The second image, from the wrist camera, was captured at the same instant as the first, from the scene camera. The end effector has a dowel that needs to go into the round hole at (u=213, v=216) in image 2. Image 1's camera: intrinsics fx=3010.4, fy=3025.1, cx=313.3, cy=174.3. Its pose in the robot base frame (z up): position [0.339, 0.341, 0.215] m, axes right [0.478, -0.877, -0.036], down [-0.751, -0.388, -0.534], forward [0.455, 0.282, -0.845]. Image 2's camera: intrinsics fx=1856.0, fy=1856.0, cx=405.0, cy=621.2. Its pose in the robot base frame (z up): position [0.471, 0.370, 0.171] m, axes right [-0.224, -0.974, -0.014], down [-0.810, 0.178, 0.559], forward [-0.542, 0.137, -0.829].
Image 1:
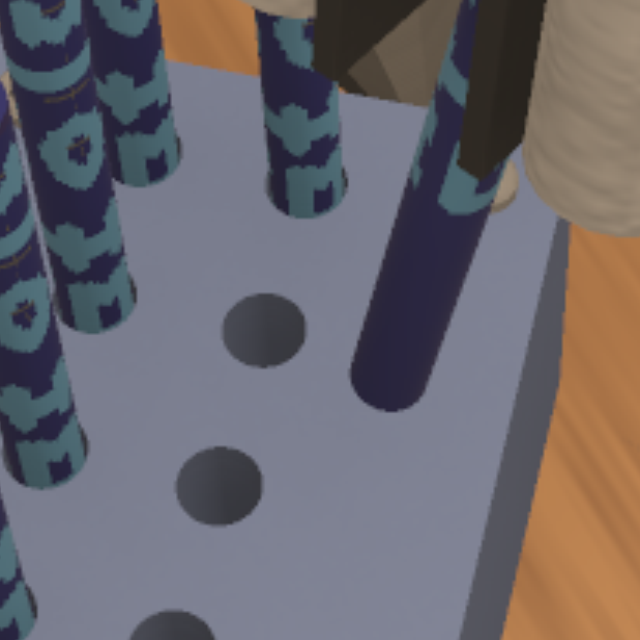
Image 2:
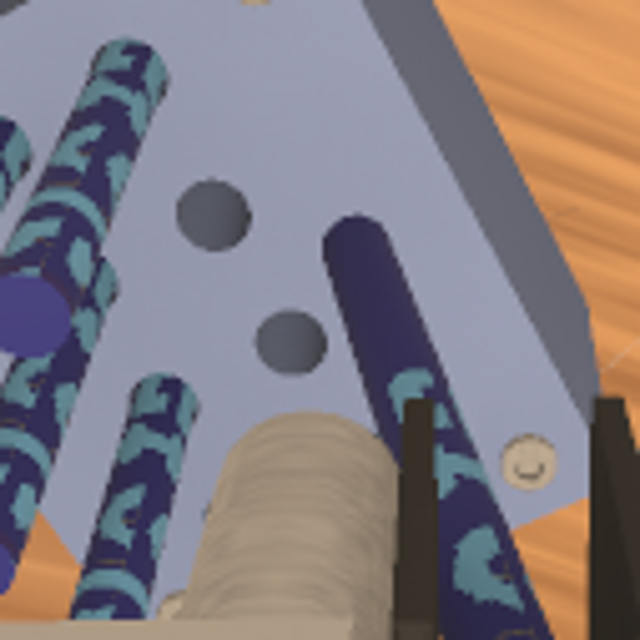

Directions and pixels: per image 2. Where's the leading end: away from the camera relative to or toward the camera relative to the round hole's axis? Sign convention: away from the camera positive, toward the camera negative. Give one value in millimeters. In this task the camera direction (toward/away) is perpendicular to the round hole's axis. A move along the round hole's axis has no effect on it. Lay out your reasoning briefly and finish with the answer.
Image 2: leading end at (356, 248), round hole at (213, 216)
Image 1: leading end at (388, 375), round hole at (264, 330)
Let g be the gap along the axis, d the offset away from image 2's camera, and s the offset to the right in image 2
s ≈ 10.9 mm
In image 2 it looks -0.7 mm out along the axis: 0.38 g + 0.92 d - 0.09 s = -0.7
In image 1 it looks -3.7 mm out along the axis: 0.49 g - 0.45 d - 0.74 s = -3.7
Solving: g = 6.7 mm, d = -2.4 mm
Final answer: -2.4

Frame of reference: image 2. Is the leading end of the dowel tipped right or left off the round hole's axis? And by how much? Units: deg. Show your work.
Leading end at (356, 248)
50 mm back along its center line: (480, 591)
If it were straight, that would be at (320, 632)
The difference has a component of 147.2 px right
At about 19.54 px/mm, that's 147.2 / 19.54 = 7.5 mm
Its tail end leans asin(7.5 / 50) = 9° that way, so its leading end points left
Final answer: left, 9°

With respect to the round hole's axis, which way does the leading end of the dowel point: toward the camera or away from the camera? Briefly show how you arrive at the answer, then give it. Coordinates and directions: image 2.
Leading end at (356, 248)
50 mm back along its center line: (480, 591)
If it were straight, that would be at (320, 632)
The difference has a component of 60.8 px toward the camera
At about 16.45 px/mm, that's 60.8 / 16.45 = 3.7 mm
Its tail end leans asin(3.7 / 50) = 4° that way, so its leading end points away from the camera
Final answer: away
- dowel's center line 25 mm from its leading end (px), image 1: (447, 197)
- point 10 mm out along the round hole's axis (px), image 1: (256, 254)
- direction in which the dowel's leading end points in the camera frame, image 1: [-0.11, 0.47, 0.88]
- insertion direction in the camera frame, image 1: [0.04, 0.53, 0.84]
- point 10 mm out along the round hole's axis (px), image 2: (199, 268)
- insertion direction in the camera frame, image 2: [0.01, -0.56, 0.83]
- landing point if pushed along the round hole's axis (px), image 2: (359, 214)
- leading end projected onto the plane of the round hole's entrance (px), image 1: (390, 423)

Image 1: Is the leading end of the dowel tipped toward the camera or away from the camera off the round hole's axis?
away

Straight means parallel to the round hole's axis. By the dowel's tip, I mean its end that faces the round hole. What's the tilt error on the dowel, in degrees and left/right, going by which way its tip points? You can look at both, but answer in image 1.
8° left

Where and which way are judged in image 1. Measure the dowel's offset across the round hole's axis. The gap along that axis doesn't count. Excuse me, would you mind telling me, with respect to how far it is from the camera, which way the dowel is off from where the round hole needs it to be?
Too near the camera

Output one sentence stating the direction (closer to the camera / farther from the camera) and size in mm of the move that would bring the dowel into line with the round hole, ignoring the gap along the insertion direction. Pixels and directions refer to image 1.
Move it 7.7 mm farther from the camera.
